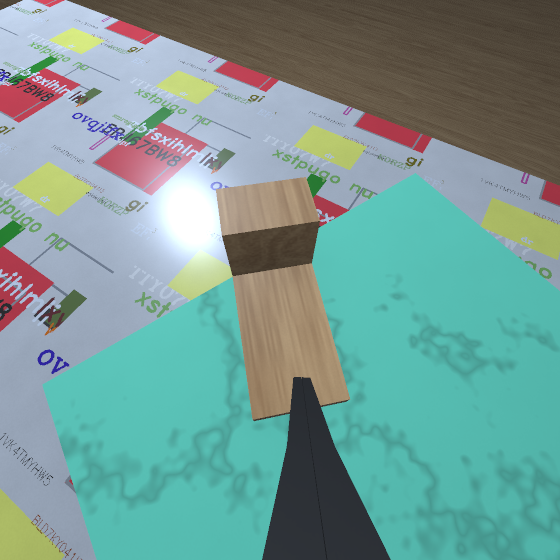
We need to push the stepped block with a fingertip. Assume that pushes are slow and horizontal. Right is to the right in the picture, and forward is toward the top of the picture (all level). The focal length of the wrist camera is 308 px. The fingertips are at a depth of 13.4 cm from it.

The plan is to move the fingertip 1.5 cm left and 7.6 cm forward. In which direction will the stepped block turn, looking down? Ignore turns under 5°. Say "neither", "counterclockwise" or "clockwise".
neither
